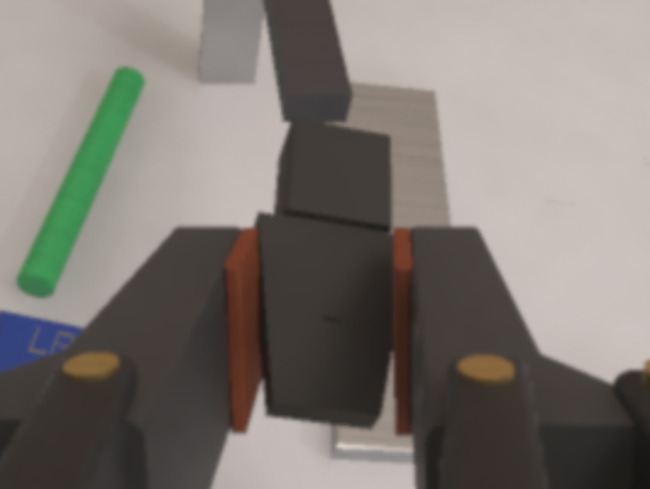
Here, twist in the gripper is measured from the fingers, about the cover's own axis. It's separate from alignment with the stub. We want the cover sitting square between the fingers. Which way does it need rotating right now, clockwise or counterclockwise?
It needs rotating counterclockwise, by 17°.
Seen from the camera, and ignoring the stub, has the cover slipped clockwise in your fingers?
Yes
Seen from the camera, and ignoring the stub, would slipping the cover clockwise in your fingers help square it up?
No
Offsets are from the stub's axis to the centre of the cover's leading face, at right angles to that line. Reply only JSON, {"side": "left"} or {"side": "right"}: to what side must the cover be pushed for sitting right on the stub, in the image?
{"side": "left"}
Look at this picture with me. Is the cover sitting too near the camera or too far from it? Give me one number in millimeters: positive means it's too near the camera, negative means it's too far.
+5 mm
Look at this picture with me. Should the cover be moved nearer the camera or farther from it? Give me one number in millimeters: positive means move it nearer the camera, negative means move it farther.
-5 mm
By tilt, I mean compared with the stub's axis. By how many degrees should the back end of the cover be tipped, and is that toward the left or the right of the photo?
11°, toward the right.
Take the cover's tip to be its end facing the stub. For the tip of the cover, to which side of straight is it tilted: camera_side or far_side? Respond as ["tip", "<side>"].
["tip", "camera_side"]
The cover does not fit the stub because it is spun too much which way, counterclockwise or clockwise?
clockwise
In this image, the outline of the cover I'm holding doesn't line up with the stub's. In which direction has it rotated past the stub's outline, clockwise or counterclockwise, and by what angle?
Clockwise, 5°.
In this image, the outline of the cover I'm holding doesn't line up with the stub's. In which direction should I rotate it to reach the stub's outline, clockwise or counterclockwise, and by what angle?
Counterclockwise, 5°.
